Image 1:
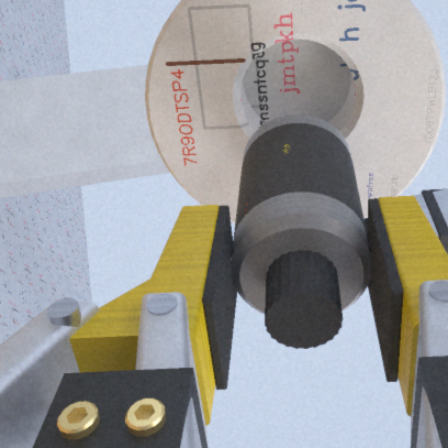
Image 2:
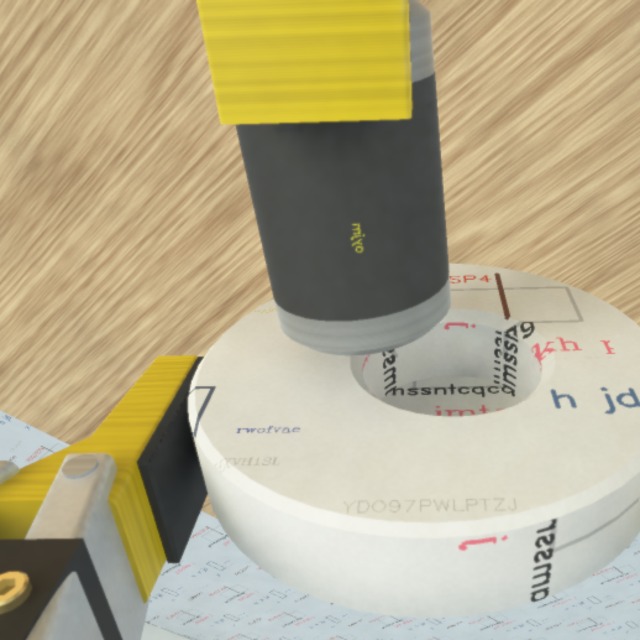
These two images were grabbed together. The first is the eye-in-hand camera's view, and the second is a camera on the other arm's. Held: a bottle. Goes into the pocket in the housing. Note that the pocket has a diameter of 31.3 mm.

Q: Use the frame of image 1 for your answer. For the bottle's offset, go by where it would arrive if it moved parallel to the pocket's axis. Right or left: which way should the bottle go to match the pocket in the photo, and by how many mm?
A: Right, 1.2 mm
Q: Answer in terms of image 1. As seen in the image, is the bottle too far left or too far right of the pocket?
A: Too far left
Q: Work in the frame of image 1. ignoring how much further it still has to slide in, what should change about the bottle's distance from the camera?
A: make it closer
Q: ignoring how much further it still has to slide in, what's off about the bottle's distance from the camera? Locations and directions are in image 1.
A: it's too far
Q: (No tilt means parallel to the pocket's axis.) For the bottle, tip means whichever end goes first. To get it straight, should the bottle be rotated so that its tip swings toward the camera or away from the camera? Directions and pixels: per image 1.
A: Away from the camera
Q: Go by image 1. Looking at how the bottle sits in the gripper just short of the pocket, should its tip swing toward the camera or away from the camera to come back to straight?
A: Its tip should swing 3° away from the camera.
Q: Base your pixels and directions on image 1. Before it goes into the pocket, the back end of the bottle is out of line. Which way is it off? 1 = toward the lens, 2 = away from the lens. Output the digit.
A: 2
